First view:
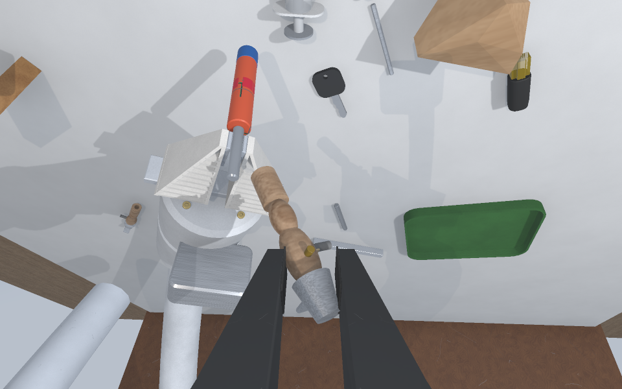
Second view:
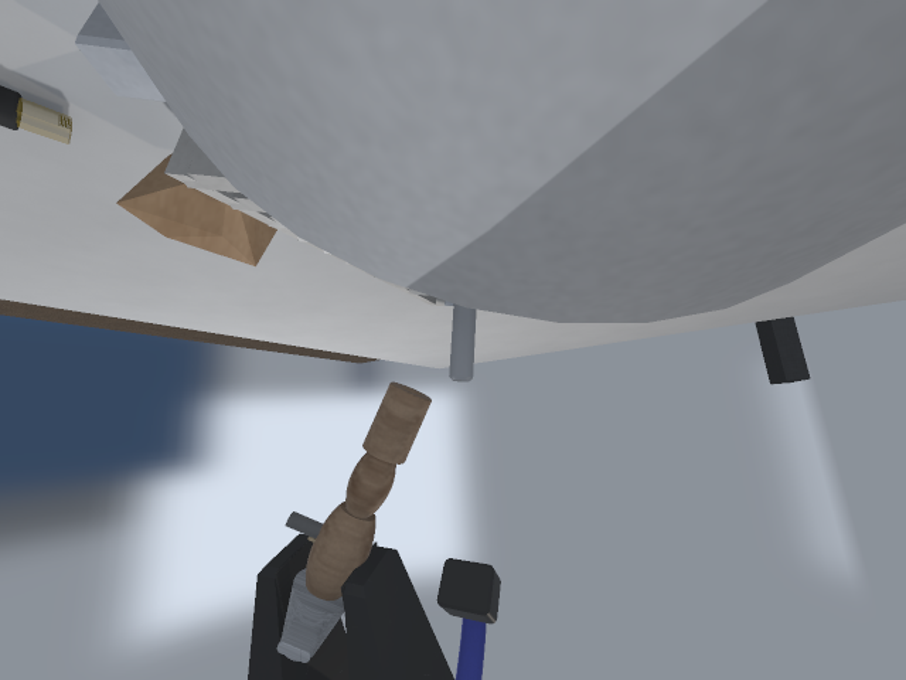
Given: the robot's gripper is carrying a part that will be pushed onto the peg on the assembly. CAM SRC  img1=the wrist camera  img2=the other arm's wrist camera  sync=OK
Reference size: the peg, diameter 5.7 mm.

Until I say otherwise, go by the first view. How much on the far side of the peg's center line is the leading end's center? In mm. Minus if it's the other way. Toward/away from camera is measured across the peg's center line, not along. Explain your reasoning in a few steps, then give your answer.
The first view: leading end at (263, 174), peg at (232, 178)
The second view: leading end at (411, 390), peg at (460, 380)
Let g be the gap along the axis, d the offset away from the first view's camera, and s the offset to the right in the first view
s ≈ 13.9 mm
In the first view it looks -3.7 mm out along the axis: 0.81 g + 0.58 d - 0.03 s = -3.7
In the second view it looks 3.3 mm out along the axis: 0.99 g - 0.1 d + 0.01 s = 3.3
Solving: g = 2.3 mm, d = -8.9 mm
Answer: -8.9
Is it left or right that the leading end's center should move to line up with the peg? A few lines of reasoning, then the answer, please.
Leading end at (263, 174), peg at (232, 178)
Gap along the axis ≈ 2.3 mm
Pushed straight on, it lands at (263, 170)
Its miss has a component of 29.7 px right
Scale that way ≈ 2.14 px/mm
Offset = 29.7 / 2.14 = 13.9 mm
Answer: Left
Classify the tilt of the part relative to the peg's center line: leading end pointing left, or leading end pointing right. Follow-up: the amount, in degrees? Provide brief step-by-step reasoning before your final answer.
Leading end at (263, 174)
50 mm back along its center line: (305, 267)
If it were straight, that would be at (256, 279)
The difference has a component of 47.3 px right
At about 2.59 px/mm, that's 47.3 / 2.59 = 18.3 mm
Its tail end leans asin(18.3 / 50) = 21° that way, so its leading end points left
Answer: 21° left
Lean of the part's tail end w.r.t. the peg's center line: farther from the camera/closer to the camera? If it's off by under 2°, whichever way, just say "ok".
Closer
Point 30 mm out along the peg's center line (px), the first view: (225, 234)
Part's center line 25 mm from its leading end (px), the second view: (372, 479)
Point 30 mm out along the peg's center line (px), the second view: (453, 518)
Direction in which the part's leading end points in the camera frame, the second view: [0.40, -0.91, 0.04]
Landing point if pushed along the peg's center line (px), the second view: (412, 382)
